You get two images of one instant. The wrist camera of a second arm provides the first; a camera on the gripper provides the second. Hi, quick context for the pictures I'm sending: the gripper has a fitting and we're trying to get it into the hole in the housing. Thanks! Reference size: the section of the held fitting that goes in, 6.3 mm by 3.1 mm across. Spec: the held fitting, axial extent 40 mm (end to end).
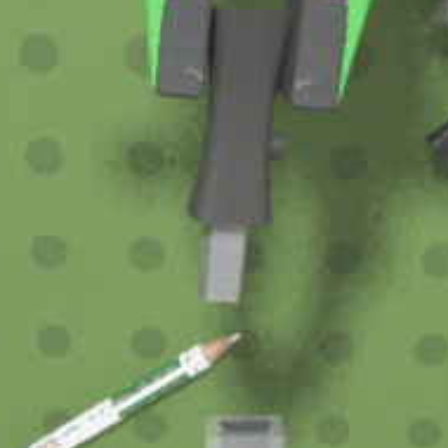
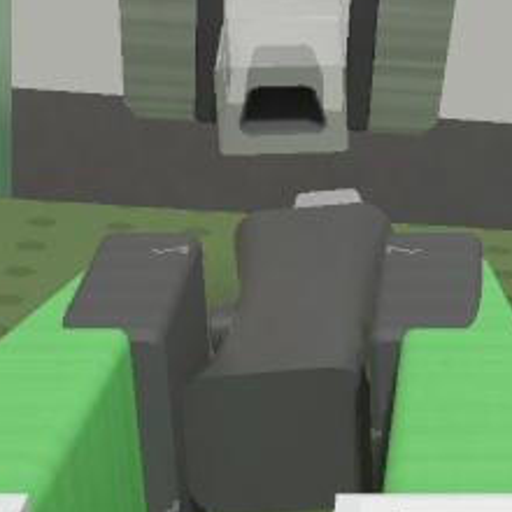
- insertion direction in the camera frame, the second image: [-0.09, -0.47, 0.88]
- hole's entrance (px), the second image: (282, 110)
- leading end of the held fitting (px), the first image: (220, 298)
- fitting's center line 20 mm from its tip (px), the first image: (234, 159)
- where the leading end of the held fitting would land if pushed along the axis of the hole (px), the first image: (219, 423)
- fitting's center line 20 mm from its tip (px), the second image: (308, 309)
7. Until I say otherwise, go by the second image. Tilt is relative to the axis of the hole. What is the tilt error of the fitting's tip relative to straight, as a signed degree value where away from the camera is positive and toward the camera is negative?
+3°
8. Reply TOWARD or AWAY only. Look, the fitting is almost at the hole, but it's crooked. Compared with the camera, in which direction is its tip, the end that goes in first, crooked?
AWAY
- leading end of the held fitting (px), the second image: (329, 208)
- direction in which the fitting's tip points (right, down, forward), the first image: [-0.10, 0.93, 0.34]
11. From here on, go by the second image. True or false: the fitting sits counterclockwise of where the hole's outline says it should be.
True.
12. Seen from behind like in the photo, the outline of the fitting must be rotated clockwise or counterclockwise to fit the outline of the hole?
clockwise
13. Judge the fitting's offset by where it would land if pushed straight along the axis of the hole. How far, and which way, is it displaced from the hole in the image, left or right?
4 mm right
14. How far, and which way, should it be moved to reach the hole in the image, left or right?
4 mm left
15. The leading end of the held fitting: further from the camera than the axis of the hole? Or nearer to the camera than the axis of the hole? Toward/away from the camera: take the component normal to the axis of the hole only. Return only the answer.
further
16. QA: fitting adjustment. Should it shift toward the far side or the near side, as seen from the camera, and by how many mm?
Near side, 1 mm
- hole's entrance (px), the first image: (246, 425)
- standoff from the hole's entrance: 19 mm
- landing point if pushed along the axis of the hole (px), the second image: (327, 123)
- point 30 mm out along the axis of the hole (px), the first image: (250, 223)
